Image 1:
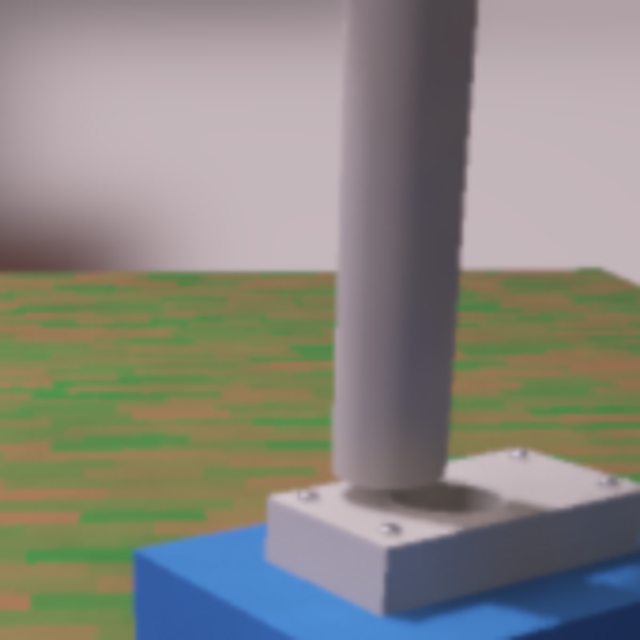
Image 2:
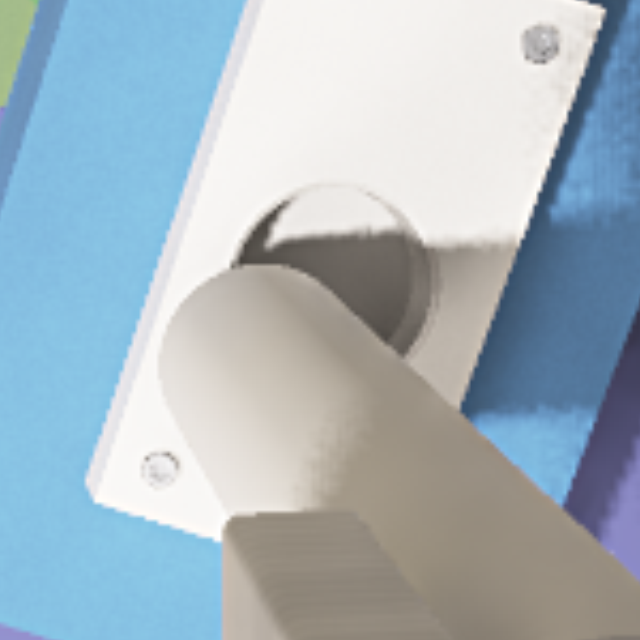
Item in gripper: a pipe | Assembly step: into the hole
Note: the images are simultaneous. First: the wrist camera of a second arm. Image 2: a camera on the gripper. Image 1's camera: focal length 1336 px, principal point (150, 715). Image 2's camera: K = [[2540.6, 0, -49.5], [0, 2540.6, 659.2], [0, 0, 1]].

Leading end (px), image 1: (389, 470)
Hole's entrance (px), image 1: (447, 494)
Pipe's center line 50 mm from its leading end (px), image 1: (402, 187)
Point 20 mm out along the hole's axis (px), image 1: (457, 388)
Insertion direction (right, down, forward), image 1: [0.01, 0.90, 0.44]
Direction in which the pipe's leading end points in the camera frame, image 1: [0.04, 0.87, 0.49]
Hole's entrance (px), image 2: (333, 290)
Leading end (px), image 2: (257, 363)
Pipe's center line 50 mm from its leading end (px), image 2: (346, 476)
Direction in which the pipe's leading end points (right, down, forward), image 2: [-0.04, -0.31, 0.95]
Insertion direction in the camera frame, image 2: [-0.03, -0.24, 0.97]
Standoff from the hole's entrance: 0.5 cm
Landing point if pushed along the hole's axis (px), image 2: (251, 358)
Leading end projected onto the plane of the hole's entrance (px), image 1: (387, 494)
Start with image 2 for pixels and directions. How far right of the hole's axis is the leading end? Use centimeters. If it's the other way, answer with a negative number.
-0.9
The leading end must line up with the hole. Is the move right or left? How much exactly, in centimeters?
Right, 0.9 cm
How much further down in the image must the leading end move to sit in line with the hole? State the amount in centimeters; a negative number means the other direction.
-0.7
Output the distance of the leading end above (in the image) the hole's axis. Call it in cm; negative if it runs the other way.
-0.7
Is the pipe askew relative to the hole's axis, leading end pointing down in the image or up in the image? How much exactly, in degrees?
Up, 4°
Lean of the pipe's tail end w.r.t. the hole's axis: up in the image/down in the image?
Down
